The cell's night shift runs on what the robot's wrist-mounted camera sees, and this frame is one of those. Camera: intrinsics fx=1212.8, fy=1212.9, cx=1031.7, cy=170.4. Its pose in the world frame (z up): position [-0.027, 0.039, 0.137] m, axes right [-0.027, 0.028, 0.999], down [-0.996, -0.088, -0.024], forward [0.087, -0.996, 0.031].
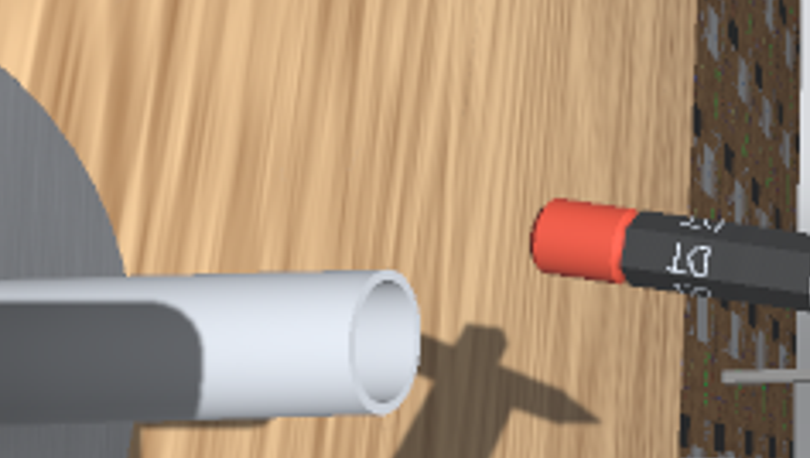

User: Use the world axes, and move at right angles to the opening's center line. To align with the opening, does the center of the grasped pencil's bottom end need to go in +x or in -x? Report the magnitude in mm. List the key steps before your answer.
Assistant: Move down in the image ≈ 12.1 mm, along [-1.00, 0.00, 0.00]
Move away from the camera ≈ 9.1 mm, along [0.00, -1.00, 0.00]
x: 12.1 × -1.0 + 9.1 × 0.0 = -12.1 mm
Answer: -x, 12.1 mm
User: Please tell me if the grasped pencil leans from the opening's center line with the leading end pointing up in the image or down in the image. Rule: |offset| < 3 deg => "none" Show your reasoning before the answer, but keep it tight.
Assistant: Leading end at x=543, y=234
20 mm back along its center line: x=713, y=259
If it were straight, that would be at x=718, y=230
The difference has a component of 29.2 px down in the image
At about 8.71 px/mm, that's 29.2 / 8.71 = 3.4 mm
Its rear end leans asin(3.4 / 20) = 10° that way, so its leading end points up in the image
Answer: up
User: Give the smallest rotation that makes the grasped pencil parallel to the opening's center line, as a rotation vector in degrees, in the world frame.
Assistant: [3, 10, 0]
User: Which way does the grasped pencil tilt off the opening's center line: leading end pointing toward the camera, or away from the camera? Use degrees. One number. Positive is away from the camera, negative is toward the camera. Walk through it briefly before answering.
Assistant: If it were straight, the grasped pencil would be seen about 70° from end-on
It's seen about 66° from end-on
Its rear end leans 70 - 66 = 4° toward the camera, so its leading end points away from the camera
Answer: 4
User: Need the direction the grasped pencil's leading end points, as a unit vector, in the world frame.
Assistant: [0.17, -0.05, -0.98]
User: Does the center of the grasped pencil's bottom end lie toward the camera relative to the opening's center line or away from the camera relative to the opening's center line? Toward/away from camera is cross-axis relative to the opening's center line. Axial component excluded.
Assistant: toward
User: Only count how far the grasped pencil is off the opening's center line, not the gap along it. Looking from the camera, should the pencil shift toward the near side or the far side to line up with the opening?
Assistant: Far side
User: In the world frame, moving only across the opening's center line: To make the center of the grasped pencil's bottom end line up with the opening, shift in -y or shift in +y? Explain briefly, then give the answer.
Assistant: Move down in the image ≈ 12.1 mm, along [-1.00, 0.00, 0.00]
Move away from the camera ≈ 9.1 mm, along [0.00, -1.00, 0.00]
y: 12.1 × 0.0 + 9.1 × -1.0 = -9.1 mm
Answer: -y
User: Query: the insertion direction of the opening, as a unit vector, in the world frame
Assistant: [0.00, 0.00, -1.00]
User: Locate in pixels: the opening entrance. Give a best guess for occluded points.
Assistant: x=386, y=341
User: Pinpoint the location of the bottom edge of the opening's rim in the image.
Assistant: x=385, y=403
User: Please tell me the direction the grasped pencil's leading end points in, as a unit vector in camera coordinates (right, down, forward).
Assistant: [-0.99, -0.14, 0.04]
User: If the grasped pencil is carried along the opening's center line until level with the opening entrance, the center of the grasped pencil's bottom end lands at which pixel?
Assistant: x=349, y=239
